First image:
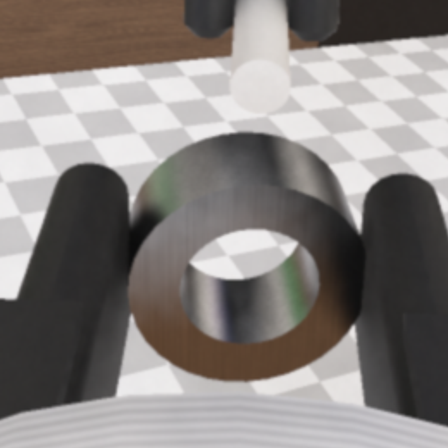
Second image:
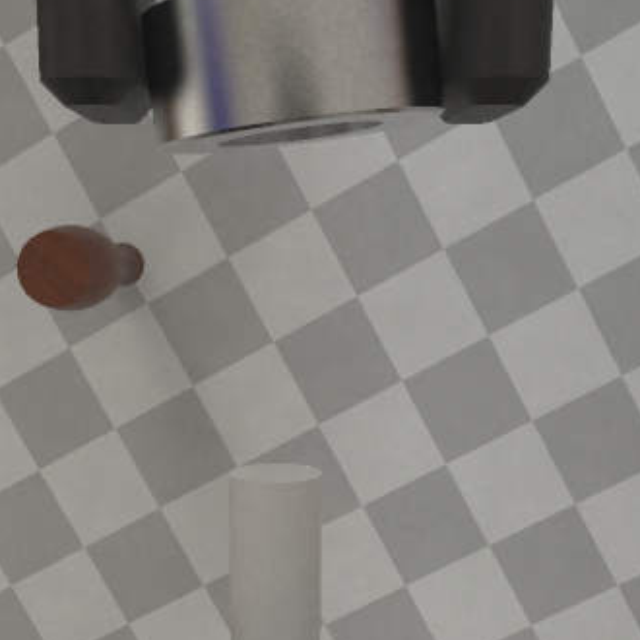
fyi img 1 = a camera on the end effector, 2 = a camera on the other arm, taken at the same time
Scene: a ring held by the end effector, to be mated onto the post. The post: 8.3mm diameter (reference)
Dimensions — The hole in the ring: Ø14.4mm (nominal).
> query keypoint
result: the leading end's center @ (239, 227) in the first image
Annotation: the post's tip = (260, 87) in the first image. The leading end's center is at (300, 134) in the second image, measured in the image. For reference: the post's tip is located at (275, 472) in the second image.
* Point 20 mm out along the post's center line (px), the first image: (259, 163)
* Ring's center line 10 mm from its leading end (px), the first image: (249, 284)
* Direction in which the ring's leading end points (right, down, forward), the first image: [-0.09, -0.40, 0.91]
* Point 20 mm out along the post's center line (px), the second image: (275, 244)
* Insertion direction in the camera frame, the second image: [0.00, 0.98, 0.22]
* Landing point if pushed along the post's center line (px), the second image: (298, 466)
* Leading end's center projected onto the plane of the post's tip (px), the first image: (244, 103)

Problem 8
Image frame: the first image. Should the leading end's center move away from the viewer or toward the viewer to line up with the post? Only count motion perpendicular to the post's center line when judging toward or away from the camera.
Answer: Toward

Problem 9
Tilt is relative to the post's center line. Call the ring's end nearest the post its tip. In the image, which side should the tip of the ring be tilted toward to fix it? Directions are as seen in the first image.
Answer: Right

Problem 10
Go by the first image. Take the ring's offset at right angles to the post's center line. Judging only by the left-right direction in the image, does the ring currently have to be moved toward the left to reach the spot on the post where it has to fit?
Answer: No

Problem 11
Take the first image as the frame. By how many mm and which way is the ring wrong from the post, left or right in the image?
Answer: 2.2 mm left

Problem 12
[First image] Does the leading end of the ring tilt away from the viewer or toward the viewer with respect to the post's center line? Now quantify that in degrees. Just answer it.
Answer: 0°

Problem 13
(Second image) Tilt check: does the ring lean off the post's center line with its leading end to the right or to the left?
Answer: Right

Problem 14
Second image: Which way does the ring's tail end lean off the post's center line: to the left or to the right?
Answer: Left
